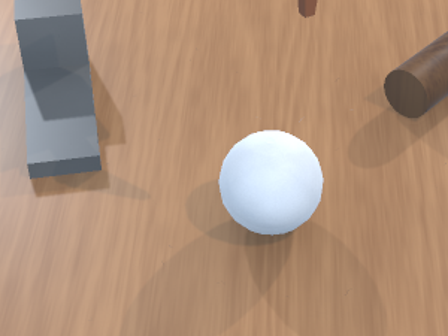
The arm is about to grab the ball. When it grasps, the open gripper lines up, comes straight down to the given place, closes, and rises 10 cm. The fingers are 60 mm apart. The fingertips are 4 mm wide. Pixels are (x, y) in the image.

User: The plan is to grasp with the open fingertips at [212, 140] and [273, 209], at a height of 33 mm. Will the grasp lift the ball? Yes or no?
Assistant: No
